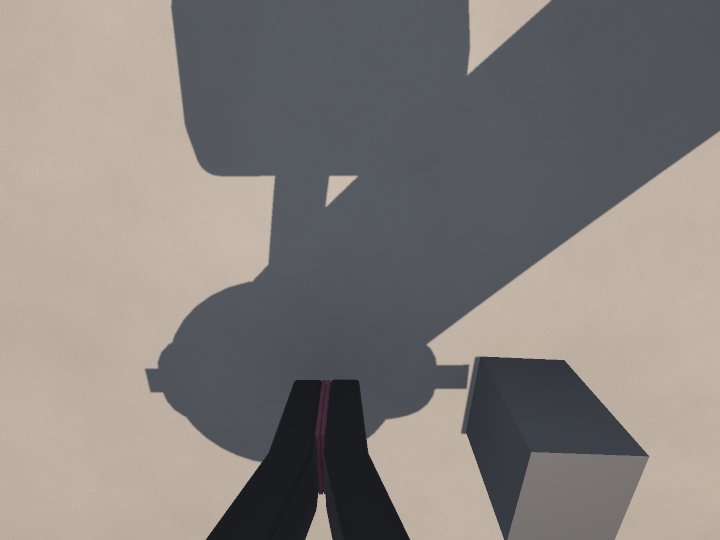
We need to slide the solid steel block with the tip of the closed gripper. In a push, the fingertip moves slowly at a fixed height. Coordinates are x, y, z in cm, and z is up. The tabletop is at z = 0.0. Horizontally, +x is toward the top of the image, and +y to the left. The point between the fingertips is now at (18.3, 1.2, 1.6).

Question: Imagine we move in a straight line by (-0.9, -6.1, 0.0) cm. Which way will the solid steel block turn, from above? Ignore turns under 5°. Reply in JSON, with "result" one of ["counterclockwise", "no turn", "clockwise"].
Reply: {"result": "no turn"}

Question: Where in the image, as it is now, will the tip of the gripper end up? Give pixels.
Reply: (519, 428)
